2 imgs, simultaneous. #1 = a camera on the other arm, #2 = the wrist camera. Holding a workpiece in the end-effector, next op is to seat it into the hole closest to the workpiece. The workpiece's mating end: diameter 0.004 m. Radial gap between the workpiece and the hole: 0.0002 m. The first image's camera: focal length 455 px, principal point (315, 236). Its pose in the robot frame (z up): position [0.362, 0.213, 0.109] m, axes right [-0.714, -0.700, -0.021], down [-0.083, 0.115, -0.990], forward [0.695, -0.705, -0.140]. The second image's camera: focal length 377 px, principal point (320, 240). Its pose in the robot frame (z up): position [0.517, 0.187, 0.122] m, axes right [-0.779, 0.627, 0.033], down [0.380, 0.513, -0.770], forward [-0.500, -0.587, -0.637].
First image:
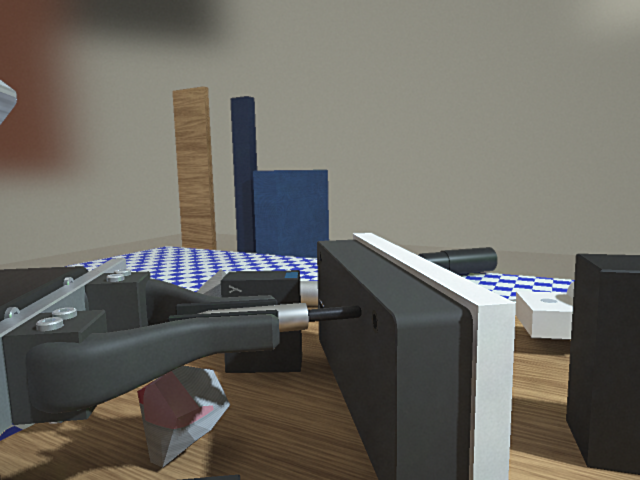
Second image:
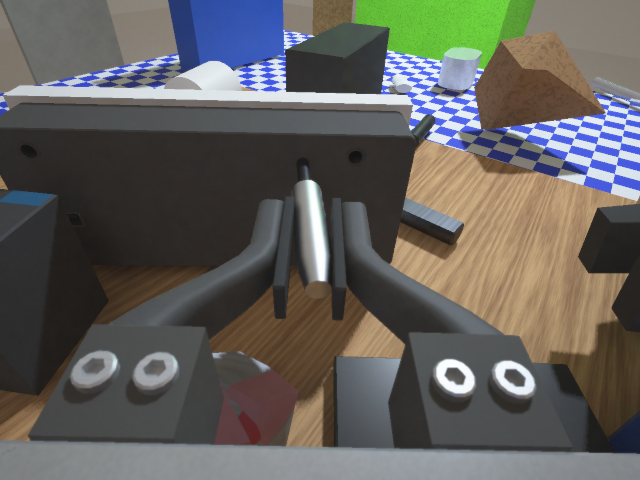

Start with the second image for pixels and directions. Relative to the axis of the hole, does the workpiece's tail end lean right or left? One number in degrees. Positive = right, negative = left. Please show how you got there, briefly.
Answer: Leading end at (302, 162)
50 mm back along its center line: (316, 273)
If it were straight, that would be at (300, 273)
The difference has a component of 15.5 px right
At about 4.63 px/mm, that's 15.5 / 4.63 = 3.3 mm
Its tail end leans asin(3.3 / 50) = 4° that way, so its leading end points left
=> +4

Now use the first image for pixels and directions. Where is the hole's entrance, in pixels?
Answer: (374, 321)

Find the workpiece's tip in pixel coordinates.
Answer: (360, 311)

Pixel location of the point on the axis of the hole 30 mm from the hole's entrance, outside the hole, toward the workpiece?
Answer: (270, 328)

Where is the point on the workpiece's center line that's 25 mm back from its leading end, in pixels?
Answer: (283, 317)

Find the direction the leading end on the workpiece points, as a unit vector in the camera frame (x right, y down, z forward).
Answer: [0.98, -0.05, 0.21]

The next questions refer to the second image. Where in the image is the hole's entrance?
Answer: (355, 157)

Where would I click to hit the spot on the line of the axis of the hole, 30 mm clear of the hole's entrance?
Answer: (367, 212)

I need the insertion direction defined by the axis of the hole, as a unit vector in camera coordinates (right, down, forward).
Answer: [-0.03, -0.64, 0.77]

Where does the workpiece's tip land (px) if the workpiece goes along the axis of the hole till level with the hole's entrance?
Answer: (302, 162)

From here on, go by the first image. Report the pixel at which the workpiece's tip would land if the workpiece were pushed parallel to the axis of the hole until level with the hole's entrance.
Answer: (360, 311)

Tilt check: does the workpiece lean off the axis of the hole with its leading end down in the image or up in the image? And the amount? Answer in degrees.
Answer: Up, 1 degree
